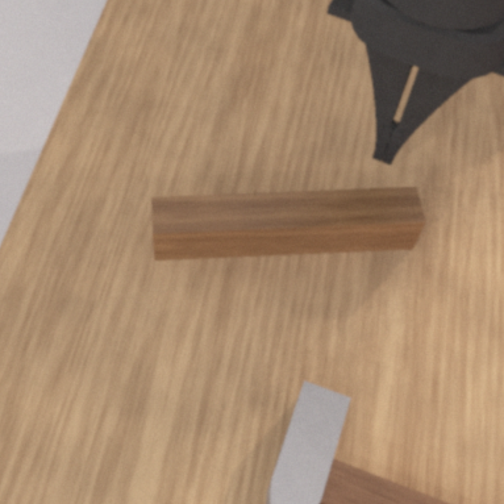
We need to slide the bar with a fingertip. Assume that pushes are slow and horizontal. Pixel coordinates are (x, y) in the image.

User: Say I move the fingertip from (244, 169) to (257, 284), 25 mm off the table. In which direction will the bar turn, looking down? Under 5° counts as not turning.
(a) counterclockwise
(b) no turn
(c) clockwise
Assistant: a

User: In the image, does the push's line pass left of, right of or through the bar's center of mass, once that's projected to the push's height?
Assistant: Left of it

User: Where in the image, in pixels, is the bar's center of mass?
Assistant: (284, 223)

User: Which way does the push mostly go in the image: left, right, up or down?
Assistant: down
